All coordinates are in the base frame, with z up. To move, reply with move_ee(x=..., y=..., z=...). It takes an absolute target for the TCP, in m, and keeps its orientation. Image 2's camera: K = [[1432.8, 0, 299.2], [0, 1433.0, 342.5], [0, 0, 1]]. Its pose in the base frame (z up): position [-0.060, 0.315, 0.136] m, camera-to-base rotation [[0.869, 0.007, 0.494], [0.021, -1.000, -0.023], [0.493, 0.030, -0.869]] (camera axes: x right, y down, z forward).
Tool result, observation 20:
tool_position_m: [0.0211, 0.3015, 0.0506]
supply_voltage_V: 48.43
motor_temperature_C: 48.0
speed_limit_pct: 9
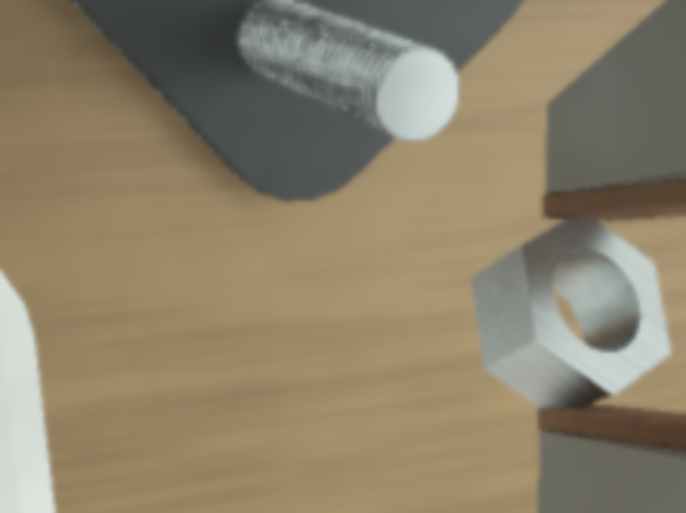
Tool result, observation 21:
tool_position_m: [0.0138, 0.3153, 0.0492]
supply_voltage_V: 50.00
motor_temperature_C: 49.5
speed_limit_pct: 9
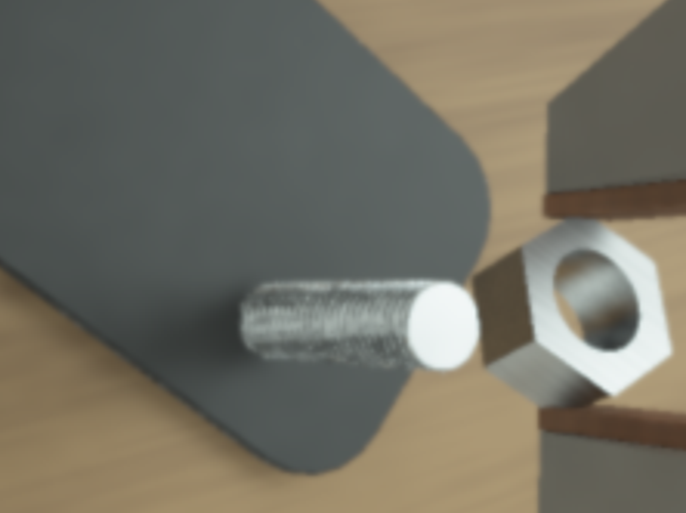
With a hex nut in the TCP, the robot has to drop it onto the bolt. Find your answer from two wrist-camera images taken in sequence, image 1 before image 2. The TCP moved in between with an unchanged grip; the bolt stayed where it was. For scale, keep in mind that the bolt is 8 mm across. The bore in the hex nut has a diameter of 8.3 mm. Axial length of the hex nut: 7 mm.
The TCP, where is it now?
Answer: [0.0138, 0.3153, 0.0492]
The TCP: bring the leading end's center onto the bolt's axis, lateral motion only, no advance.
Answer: move_ee(x=0.0138, y=0.3153, z=0.0492)
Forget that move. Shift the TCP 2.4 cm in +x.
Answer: move_ee(x=0.0378, y=0.3153, z=0.0492)
